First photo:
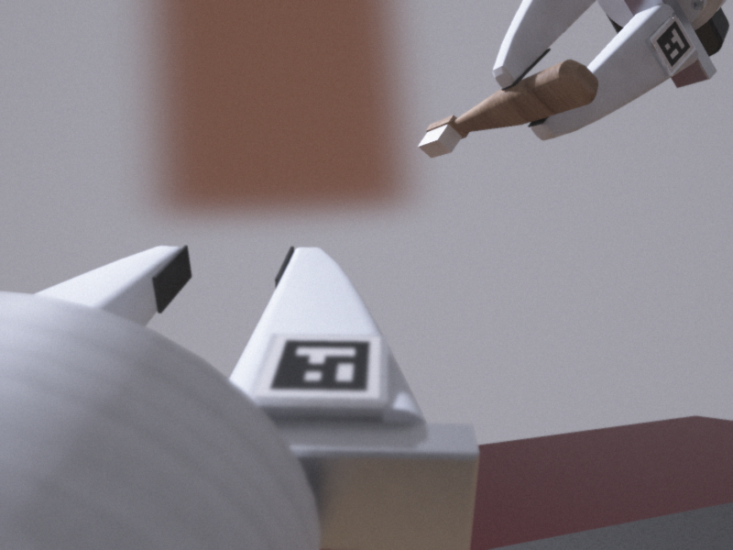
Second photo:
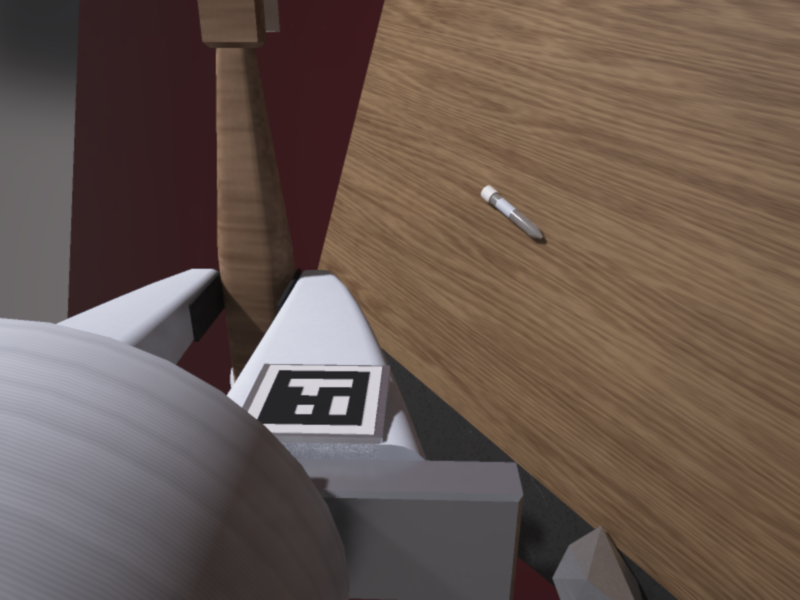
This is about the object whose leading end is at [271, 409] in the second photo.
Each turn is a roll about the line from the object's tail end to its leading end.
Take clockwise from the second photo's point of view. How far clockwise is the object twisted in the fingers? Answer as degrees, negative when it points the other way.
10.2

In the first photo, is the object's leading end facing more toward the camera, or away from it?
toward

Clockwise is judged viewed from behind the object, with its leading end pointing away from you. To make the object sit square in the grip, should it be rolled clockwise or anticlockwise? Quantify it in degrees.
anticlockwise, 10.2 degrees
